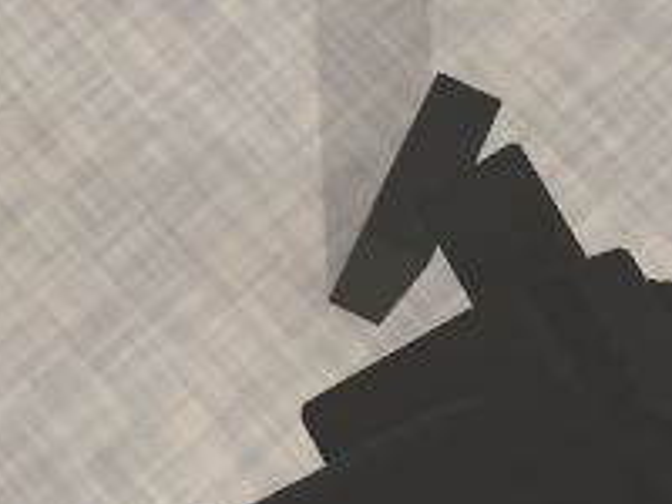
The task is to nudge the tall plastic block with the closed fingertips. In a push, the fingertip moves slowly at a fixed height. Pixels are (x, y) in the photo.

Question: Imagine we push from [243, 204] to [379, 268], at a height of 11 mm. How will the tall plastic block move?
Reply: It slides, and turns counterclockwise by about 55° (seen from above).
